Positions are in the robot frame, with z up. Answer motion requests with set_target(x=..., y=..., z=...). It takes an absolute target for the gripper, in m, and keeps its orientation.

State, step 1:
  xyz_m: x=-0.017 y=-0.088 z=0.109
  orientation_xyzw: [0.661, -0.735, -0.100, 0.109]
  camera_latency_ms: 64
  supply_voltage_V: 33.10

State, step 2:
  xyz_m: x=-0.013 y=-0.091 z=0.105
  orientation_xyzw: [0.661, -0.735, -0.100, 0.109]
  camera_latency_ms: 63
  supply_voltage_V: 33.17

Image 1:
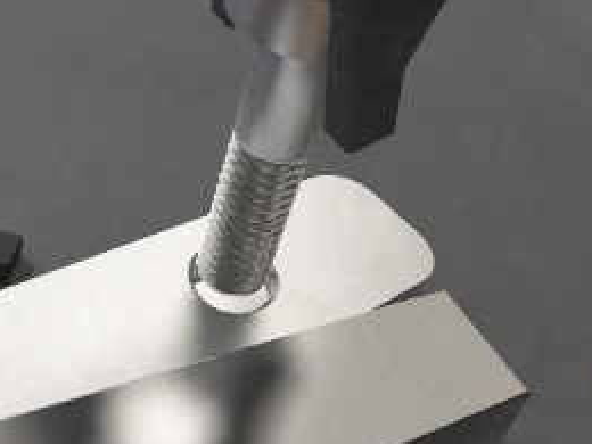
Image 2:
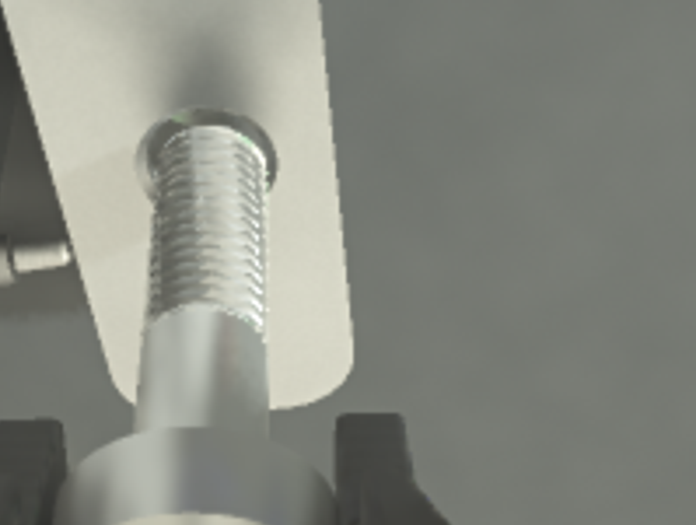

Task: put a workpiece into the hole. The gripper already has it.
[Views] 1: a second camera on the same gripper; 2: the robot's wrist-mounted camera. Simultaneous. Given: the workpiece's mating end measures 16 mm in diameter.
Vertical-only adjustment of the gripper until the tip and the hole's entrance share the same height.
set_target(x=-0.013, y=-0.091, z=0.104)
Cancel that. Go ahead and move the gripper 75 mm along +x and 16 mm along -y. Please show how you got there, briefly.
Now at x=-0.013 y=-0.091 z=0.105
Move by x=0.075 y=-0.016 z=0.000
x: -0.013 + 0.075 = 0.062
y: -0.091 - 0.016 = -0.107
z: 0.105 + 0.000 = 0.105
Final answer: set_target(x=0.062, y=-0.107, z=0.105)
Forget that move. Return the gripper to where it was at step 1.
set_target(x=-0.017, y=-0.088, z=0.109)
